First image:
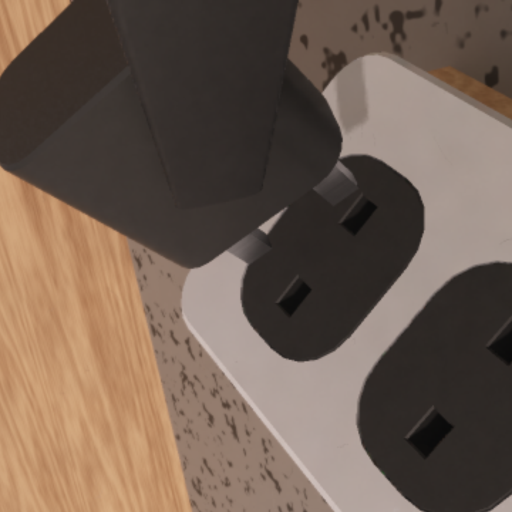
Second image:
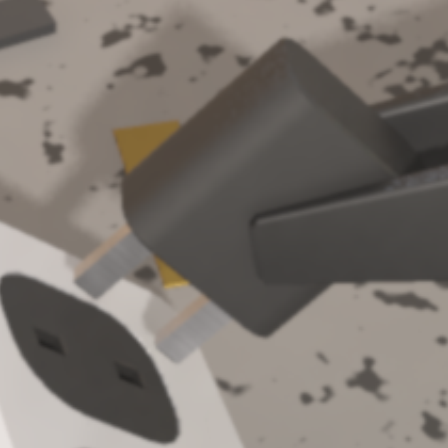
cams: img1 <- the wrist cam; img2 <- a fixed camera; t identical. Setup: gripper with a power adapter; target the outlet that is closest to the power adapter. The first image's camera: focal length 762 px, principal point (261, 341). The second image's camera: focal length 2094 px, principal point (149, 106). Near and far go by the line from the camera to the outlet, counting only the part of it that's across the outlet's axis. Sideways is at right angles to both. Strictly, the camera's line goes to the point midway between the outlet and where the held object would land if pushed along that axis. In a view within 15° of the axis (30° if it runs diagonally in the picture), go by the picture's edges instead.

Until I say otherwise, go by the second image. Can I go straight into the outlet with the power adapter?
No. Swing the power adapter's back end 2 degrees toward the top of the picture, pivoting on its tip. Twist it 21 degrees anticlockwise, as seen from its back end. Move the power adapter 1.0 mm toward the bottom of the picture and 4.6 mm toward the viewer. Then push it straight in.

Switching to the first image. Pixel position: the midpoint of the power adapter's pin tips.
(300, 221)

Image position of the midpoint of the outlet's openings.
(325, 255)

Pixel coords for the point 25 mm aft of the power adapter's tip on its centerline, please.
(228, 166)

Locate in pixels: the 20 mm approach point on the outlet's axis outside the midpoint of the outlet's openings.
(269, 219)

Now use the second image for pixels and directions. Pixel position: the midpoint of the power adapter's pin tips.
(124, 318)

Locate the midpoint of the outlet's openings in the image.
(90, 357)

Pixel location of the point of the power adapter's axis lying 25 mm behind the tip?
(217, 239)

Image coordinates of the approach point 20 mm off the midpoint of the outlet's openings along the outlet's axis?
(161, 291)

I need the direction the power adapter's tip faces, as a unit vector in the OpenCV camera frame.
[-0.71, 0.63, 0.32]

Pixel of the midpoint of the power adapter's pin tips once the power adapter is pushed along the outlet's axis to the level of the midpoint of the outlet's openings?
(94, 346)

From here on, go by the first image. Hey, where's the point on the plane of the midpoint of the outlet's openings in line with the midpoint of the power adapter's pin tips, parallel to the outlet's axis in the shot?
(323, 236)

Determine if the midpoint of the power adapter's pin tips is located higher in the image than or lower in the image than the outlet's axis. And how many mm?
3.1 mm higher

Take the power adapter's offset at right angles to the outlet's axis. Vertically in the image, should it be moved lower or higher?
Lower

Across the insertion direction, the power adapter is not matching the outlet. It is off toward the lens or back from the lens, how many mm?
Back from the lens, 3.5 mm.

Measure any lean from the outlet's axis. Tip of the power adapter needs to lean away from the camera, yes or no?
No
